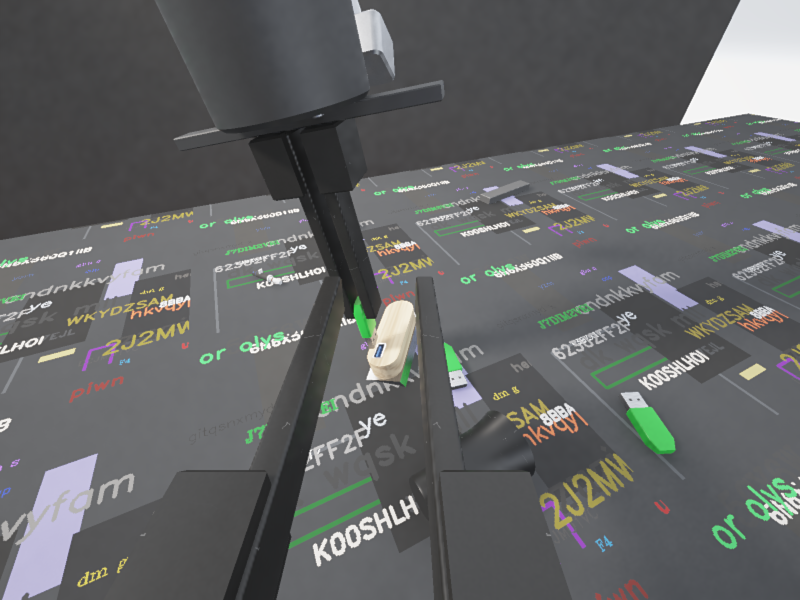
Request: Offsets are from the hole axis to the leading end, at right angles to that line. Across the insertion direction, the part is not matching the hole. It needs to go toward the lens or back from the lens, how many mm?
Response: Toward the lens, 4 mm.

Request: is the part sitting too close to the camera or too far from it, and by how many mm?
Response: too far from the camera, 4 mm

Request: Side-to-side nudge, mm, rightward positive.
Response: 2 mm

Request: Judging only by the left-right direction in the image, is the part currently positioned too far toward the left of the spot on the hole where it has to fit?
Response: Yes
